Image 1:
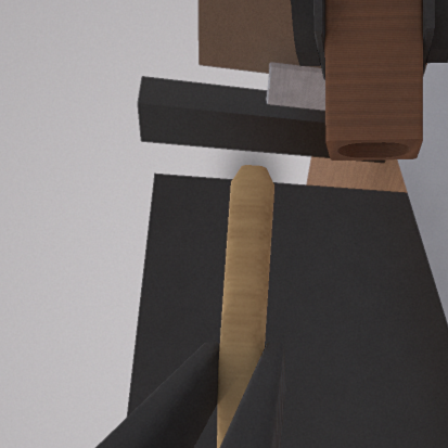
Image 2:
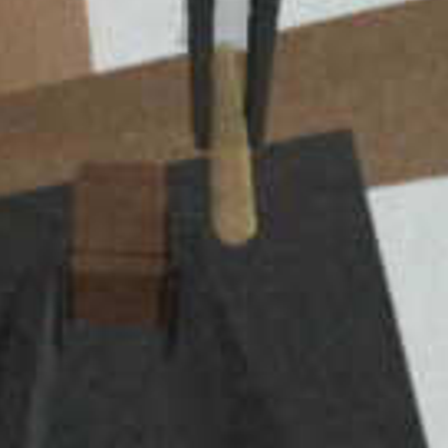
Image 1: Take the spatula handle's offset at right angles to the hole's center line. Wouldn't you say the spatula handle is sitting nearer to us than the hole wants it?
No
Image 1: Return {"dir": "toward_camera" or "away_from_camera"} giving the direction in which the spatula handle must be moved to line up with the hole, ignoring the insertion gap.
{"dir": "toward_camera"}
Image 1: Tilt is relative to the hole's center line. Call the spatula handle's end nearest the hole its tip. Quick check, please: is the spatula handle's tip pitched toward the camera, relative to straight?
No
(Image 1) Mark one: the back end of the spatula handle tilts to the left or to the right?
left
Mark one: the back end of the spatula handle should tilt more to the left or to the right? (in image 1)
right
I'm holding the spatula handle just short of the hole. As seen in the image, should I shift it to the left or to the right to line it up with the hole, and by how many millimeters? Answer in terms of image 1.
To the right, 27.8 mm
